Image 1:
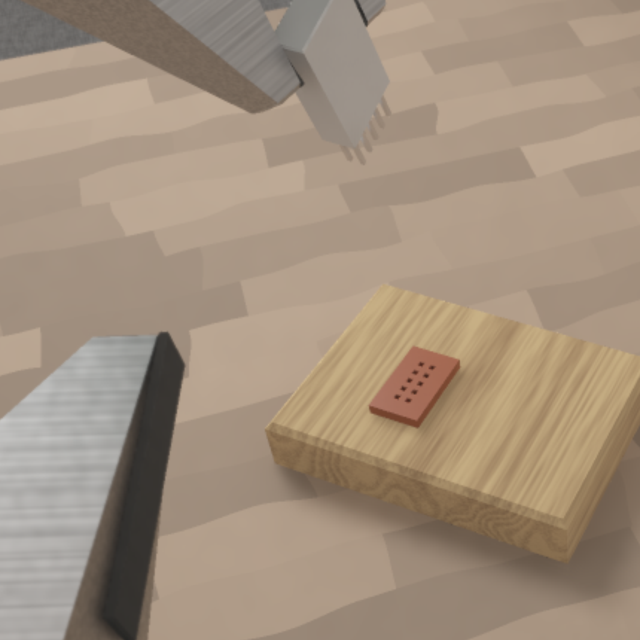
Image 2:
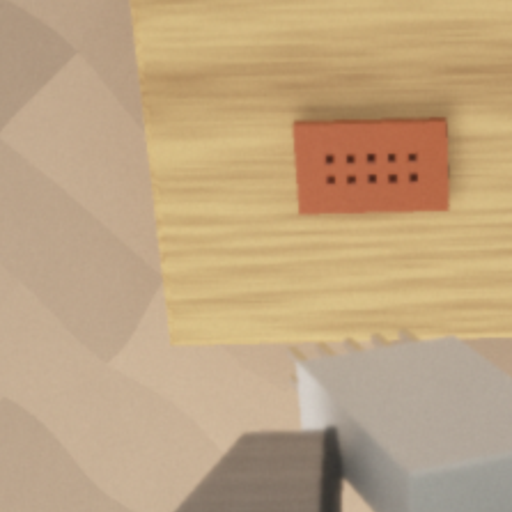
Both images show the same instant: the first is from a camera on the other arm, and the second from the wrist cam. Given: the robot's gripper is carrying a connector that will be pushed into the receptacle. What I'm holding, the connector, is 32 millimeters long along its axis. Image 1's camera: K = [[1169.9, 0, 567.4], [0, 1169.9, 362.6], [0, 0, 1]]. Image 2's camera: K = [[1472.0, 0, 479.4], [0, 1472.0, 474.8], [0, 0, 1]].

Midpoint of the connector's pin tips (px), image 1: (369, 136)
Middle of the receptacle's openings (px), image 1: (414, 381)
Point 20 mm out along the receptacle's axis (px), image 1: (403, 309)
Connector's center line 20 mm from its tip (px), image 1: (332, 62)
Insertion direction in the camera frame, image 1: [0.02, 0.71, 0.70]
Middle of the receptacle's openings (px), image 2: (371, 168)
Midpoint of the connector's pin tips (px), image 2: (348, 356)
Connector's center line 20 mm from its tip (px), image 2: (436, 435)
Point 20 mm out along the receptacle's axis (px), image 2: (364, 214)
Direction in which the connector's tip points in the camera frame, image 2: [-0.41, -0.37, 0.84]
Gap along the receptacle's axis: 59.5 mm
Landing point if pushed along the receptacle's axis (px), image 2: (375, 177)
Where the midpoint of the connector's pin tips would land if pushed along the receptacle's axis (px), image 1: (409, 381)

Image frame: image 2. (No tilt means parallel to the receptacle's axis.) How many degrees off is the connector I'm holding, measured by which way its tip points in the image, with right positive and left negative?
-22.6°

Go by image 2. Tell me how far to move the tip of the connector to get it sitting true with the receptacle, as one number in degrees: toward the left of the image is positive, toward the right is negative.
-22.6°

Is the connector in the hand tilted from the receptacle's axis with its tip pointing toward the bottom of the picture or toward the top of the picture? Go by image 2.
Down

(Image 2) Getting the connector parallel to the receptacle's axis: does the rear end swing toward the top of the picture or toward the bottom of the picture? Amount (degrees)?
2.3° down

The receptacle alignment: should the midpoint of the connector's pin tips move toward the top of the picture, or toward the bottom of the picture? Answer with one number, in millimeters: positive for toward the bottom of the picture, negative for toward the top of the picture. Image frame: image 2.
-1.1

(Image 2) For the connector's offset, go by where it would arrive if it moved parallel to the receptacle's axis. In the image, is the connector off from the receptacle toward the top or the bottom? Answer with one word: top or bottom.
bottom
